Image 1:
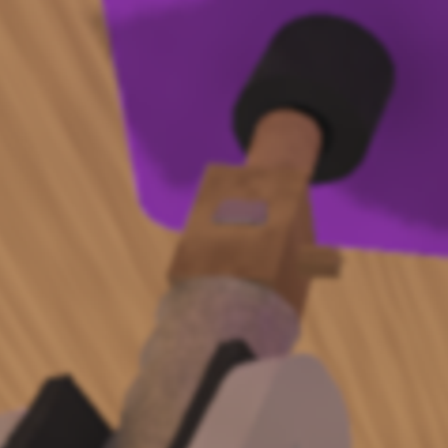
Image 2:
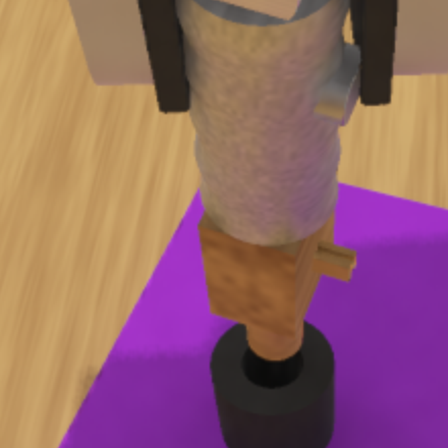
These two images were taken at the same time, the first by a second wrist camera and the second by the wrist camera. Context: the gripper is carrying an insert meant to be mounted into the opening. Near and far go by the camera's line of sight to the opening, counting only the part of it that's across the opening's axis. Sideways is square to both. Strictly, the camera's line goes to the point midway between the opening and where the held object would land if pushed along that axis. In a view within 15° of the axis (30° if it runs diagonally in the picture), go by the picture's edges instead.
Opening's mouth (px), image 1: (299, 132)
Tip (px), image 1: (290, 132)
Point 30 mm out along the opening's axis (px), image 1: (196, 339)
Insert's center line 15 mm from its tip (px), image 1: (255, 242)
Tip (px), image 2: (275, 337)
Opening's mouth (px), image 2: (272, 362)
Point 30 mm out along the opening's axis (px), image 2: (253, 146)
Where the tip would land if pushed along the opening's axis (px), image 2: (276, 351)
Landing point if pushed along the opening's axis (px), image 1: (297, 118)
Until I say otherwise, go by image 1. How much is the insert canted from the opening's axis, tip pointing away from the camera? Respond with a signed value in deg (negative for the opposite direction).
-4
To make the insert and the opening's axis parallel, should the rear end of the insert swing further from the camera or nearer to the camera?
Nearer
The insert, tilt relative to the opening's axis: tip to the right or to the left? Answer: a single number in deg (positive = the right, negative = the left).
-6
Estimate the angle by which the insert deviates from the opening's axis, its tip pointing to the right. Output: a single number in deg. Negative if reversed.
-6
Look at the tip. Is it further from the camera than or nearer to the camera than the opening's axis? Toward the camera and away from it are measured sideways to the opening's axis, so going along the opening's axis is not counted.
Nearer
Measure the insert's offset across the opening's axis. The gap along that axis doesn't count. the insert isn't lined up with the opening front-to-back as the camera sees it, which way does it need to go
back, away from the camera
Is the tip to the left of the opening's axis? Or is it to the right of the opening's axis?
Left
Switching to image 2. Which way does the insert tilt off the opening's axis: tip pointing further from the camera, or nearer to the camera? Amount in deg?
7° further
